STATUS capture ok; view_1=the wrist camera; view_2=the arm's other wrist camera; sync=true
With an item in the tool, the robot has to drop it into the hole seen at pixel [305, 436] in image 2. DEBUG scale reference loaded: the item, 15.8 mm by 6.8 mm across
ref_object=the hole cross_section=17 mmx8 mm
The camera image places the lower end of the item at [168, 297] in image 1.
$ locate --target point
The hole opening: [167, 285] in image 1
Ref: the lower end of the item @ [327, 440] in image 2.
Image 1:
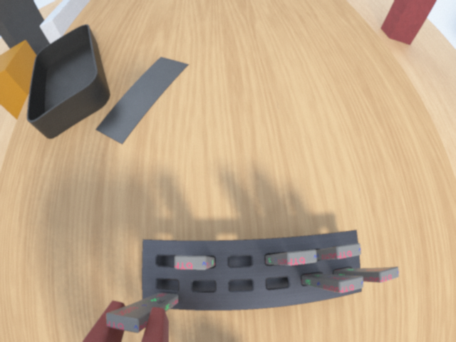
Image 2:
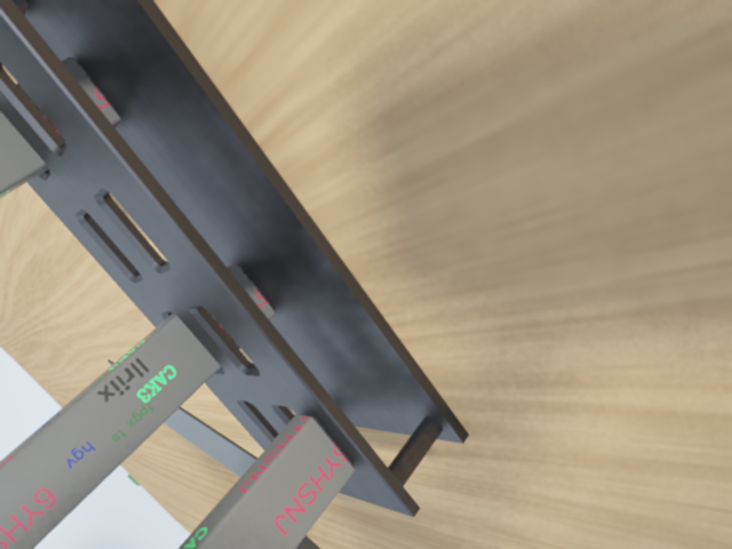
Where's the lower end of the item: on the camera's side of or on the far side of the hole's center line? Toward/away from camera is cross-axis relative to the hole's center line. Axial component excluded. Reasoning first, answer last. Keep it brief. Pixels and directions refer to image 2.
Image 2: tip at [327, 440], hole at [305, 436]
Image 1: tip at [168, 297], hole at [167, 285]
Let g be the gap along the axis, d the offset away from image 2's camera, and s the offset to the right in image 2
s ≈ 4.1 mm
In image 2 it looks -2.4 mm out along the axis: 0.96 g + 0.27 d = -2.4
In image 1 it looks 9.4 mm across the axis (down is positive): -1.0 d + 0.06 s = 9.4
Solving: g = 0.1 mm, d = -9.2 mm
Answer: camera's side
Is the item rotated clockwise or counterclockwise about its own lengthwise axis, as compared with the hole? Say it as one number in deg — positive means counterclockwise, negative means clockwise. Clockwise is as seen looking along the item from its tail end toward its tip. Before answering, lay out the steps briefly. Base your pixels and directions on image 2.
Across its tip, its midline runs from [307, 415] to [347, 464]
Matched to the hole, that would run from [306, 415] to [347, 464]
So it's rolled about 1° clockwise
Answer: -1
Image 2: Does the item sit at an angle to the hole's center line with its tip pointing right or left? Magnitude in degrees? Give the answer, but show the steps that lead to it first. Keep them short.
Tip at [327, 440]
20 mm back along its center line: [260, 522]
If it were straight, that would be at [260, 522]
The difference has a component of 0.0 px right
At about 5.41 px/mm, that's 0.0 / 5.41 = 0.0 mm
Its tail end leans asin(0.0 / 20) = 0° that way
Answer: 0 deg
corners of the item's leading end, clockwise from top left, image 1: [159, 293], [177, 295], [177, 301], [159, 300]
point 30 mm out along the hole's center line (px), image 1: [155, 289]
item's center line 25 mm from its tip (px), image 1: [158, 303]
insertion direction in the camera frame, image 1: [0.00, 0.37, 0.93]
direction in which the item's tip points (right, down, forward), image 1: [0.00, 0.37, 0.93]
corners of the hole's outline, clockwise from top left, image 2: [273, 407], [290, 410], [337, 465], [318, 460]
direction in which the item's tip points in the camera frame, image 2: [0.59, -0.62, 0.52]
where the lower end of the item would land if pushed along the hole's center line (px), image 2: [328, 439]
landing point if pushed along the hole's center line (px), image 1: [168, 297]
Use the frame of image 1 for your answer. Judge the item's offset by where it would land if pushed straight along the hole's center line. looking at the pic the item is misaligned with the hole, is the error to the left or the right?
to the right
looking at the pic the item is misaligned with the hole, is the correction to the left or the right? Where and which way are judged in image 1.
to the left
